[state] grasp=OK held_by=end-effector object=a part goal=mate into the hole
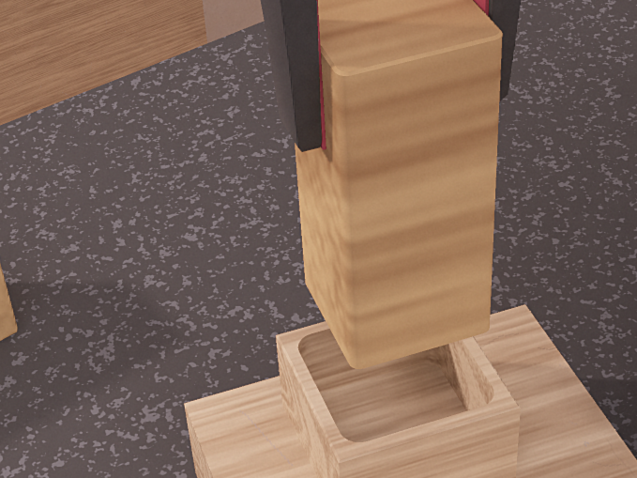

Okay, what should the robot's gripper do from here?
It's lined up and straight, so slide it straight in.

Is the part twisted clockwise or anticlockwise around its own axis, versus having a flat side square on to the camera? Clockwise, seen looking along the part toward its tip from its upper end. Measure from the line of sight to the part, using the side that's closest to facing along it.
Anticlockwise

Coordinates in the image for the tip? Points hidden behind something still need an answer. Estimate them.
(395, 305)

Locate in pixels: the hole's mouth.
(393, 368)

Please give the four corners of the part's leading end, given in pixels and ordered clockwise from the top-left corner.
(305, 280), (432, 245), (489, 331), (354, 371)

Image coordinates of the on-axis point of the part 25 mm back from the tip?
(393, 195)

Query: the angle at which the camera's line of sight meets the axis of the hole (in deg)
45°

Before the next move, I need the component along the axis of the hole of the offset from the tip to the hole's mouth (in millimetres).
17.3 mm

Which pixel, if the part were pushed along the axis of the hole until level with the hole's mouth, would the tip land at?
(396, 373)

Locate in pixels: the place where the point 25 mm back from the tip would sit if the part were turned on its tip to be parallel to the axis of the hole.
(393, 195)

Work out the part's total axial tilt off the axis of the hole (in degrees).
0°

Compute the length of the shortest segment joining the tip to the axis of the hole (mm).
1.4 mm
